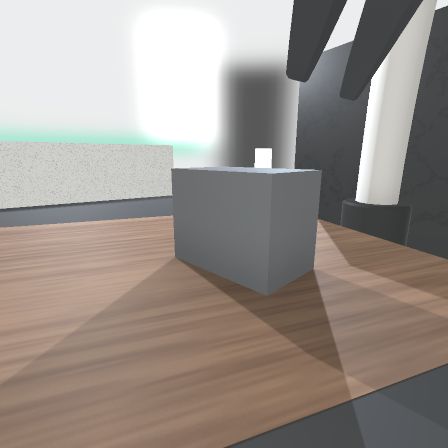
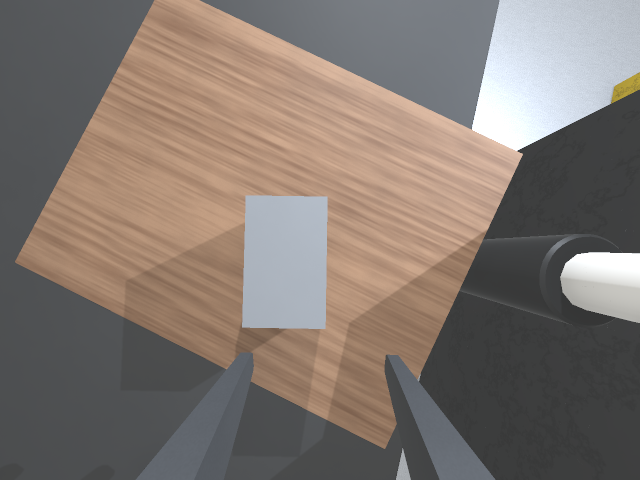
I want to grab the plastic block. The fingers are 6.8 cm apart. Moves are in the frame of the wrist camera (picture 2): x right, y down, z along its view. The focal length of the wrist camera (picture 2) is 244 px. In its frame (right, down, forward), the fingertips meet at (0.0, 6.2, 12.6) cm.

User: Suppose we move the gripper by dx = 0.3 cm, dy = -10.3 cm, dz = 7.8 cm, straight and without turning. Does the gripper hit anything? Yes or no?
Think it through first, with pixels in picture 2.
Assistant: Path of the gripper's tip: (319, 360) to (323, 191)
Height above the table: 12.5 cm to 5.1 cm
After 8.6 cm, a finger hits the plastic block at (275, 236).
Answer: Yes
